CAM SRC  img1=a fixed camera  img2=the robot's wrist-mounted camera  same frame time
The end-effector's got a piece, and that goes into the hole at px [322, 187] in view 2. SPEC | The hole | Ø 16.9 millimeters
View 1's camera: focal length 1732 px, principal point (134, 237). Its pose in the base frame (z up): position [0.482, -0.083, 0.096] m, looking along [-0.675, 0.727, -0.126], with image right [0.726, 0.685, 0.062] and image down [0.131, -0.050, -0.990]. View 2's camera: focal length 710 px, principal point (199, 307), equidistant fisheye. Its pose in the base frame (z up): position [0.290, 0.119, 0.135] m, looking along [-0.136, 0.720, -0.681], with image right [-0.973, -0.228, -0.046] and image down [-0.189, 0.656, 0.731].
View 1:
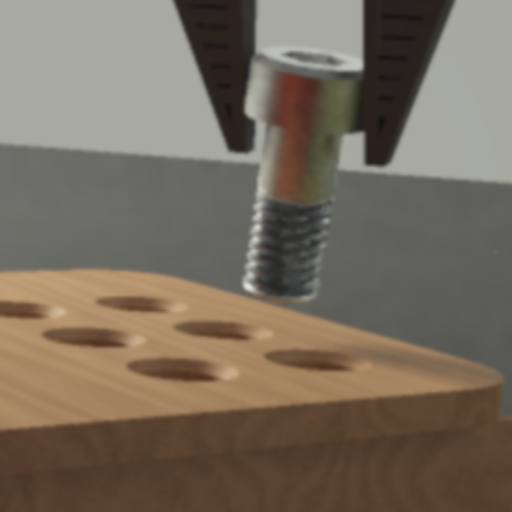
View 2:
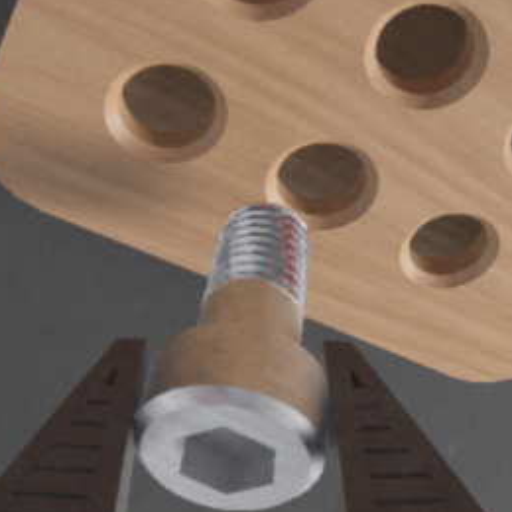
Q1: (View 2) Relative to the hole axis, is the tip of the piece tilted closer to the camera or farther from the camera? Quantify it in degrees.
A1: 7° farther
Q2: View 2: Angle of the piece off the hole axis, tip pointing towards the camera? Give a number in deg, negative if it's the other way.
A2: -7
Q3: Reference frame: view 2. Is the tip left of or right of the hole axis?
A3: left
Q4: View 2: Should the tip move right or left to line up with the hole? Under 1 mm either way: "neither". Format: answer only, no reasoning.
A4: right
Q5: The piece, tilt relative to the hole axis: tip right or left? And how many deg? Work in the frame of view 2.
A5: 6° right
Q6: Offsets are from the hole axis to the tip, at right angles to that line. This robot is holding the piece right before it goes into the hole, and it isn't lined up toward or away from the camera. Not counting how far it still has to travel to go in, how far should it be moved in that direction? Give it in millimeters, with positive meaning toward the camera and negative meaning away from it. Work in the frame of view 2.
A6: +3.4 mm
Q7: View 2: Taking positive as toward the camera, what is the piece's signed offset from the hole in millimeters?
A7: -3.4 mm
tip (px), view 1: (280, 291)
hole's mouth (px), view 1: (222, 330)
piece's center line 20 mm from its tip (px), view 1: (294, 198)
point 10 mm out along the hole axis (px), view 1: (226, 282)
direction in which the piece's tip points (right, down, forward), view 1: [-0.12, 0.95, 0.28]
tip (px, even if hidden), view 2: (266, 237)
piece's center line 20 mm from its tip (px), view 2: (253, 311)
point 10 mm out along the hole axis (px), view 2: (327, 222)
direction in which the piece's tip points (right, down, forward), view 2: [0.17, -0.64, 0.75]
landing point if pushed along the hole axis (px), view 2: (265, 206)
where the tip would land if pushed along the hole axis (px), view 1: (277, 334)
